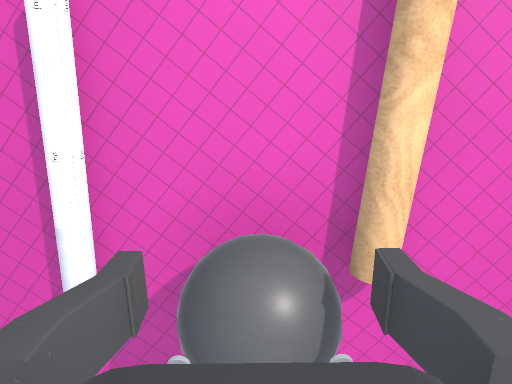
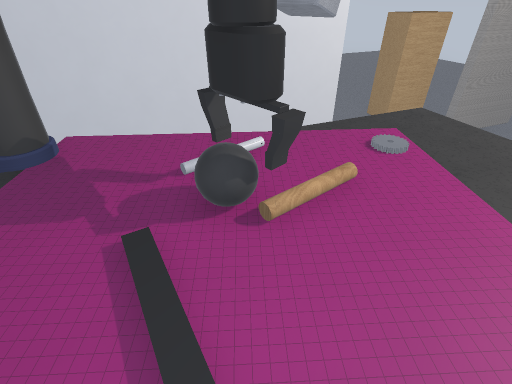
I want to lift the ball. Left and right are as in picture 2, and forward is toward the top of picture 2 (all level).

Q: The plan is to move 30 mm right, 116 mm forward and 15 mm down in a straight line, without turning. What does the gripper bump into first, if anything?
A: Nothing
